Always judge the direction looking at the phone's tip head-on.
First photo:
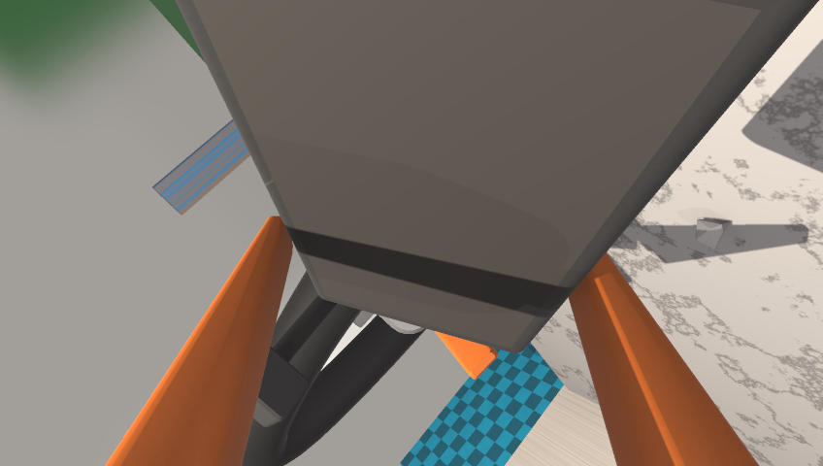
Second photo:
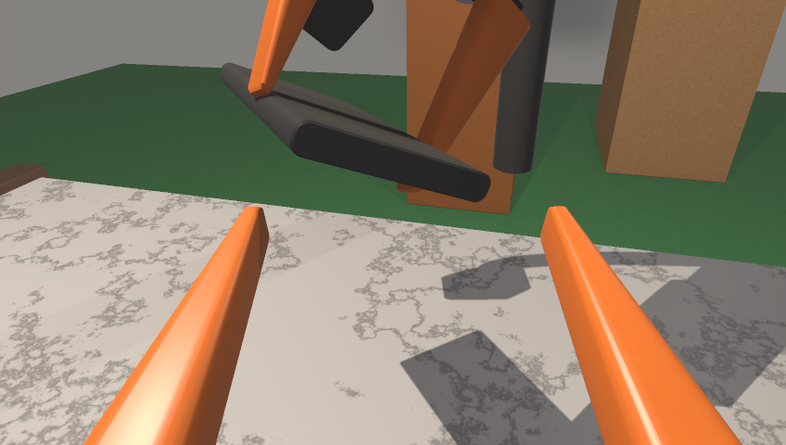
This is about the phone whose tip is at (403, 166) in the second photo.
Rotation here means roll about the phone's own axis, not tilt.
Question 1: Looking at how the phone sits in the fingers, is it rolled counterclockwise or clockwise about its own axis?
Counterclockwise

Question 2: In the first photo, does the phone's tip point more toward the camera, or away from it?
Away

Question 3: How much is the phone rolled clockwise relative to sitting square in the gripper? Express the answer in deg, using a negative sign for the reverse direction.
-16
